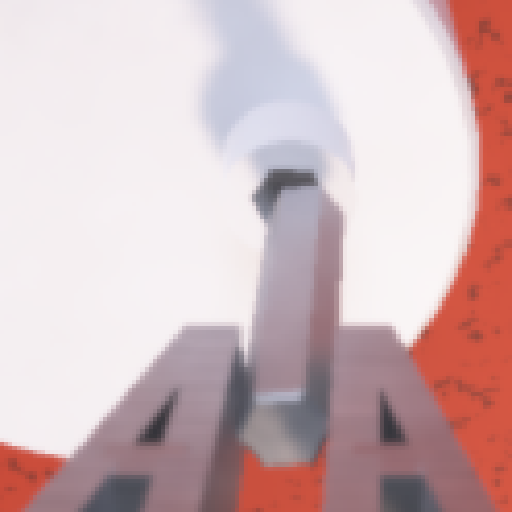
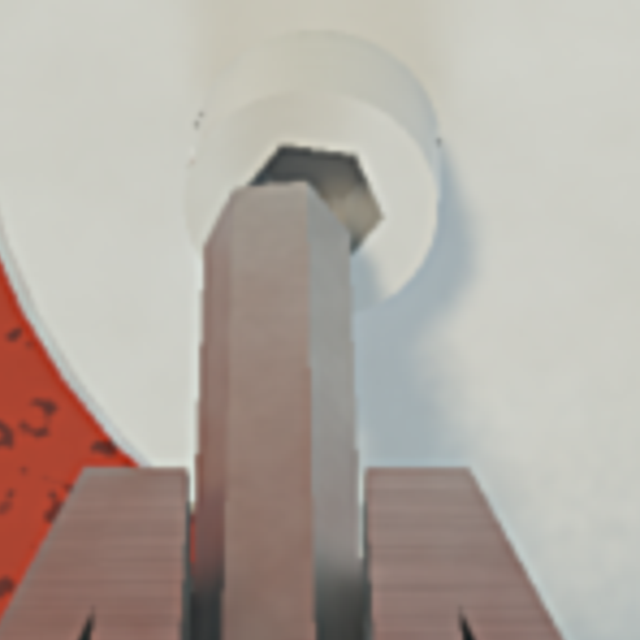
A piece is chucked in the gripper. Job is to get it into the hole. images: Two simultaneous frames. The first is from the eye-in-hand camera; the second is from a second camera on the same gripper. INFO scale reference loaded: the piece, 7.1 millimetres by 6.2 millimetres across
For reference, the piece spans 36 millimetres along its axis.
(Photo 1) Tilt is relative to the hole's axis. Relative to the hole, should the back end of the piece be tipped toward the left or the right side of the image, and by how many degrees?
Toward the right side, 3 degrees
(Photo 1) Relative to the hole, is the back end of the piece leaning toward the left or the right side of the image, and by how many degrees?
Toward the left side, 3 degrees
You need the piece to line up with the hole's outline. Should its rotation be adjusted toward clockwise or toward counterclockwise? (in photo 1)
It should be adjusted toward clockwise.
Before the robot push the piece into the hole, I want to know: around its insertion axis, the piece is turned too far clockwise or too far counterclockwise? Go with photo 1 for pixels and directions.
Too far counterclockwise
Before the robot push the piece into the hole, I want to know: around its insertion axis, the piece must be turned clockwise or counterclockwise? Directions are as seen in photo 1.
Clockwise
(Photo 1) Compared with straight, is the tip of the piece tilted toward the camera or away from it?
The tip is tilted 6° away from the camera.
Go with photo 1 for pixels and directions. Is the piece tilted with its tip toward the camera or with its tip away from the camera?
It's tilted 6° with its tip away from the camera.
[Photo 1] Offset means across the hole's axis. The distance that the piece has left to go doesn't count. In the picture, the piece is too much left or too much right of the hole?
Too much right
